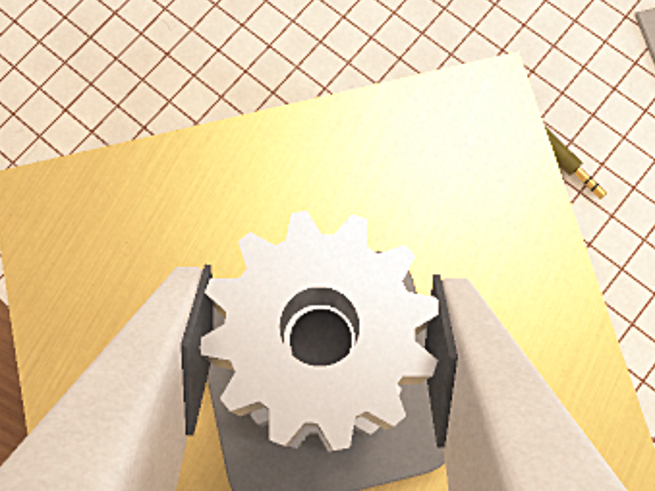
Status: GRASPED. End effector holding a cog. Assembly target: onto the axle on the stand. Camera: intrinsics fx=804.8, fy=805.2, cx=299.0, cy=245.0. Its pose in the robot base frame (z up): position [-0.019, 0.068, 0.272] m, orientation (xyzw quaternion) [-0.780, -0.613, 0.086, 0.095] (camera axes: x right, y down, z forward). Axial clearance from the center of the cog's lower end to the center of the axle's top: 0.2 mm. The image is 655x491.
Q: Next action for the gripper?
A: It's lined up and straight, so slide it straight on.
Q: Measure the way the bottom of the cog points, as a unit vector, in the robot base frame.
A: [0.00, 0.00, -1.00]
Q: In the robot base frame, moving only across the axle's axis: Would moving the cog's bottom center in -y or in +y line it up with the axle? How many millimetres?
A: +y, 0.3 mm
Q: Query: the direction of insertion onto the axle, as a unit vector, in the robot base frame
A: [0.00, 0.00, -1.00]
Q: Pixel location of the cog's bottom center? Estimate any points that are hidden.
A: (319, 340)
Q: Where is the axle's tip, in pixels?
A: (320, 339)
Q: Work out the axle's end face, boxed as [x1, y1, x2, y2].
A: [289, 308, 351, 370]
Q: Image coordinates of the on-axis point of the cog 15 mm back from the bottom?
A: (319, 327)
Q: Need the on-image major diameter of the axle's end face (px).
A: 63 px
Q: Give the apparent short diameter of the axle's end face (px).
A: 62 px
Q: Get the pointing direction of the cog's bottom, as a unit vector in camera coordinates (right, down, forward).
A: [0.02, 0.25, 0.97]
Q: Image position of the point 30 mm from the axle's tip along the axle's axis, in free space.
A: (322, 309)
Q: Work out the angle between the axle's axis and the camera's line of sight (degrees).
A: 8°
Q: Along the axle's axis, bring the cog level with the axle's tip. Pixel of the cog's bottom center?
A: (319, 340)
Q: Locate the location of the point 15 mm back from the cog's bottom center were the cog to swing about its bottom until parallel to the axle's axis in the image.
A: (319, 327)
